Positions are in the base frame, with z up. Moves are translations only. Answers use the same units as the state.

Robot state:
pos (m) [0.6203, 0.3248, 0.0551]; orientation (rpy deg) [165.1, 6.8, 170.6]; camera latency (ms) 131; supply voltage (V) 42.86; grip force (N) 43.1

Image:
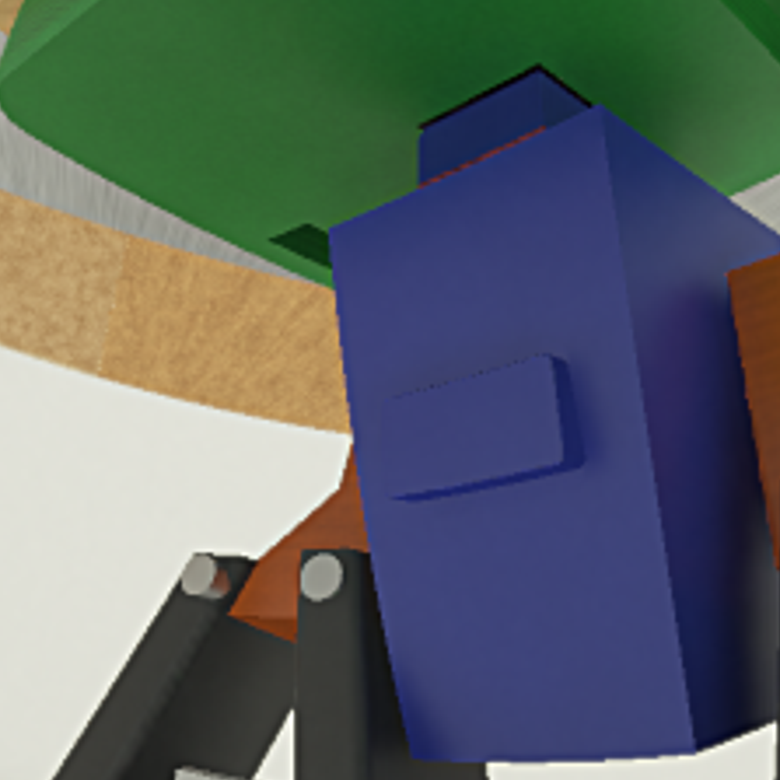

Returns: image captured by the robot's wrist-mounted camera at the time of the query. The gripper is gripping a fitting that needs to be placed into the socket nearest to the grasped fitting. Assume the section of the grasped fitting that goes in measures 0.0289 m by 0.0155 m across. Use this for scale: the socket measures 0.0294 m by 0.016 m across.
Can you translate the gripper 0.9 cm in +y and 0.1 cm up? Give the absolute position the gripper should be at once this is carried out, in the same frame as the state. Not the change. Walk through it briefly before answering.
Now at [0.6203, 0.3248, 0.0551]
Move by [0.0000, 0.0090, 0.0010]
x: 0.6203 + 0.0000 = 0.6203
y: 0.3248 + 0.0090 = 0.3338
z: 0.0551 + 0.0010 = 0.0561
Answer: [0.6203, 0.3338, 0.0561]
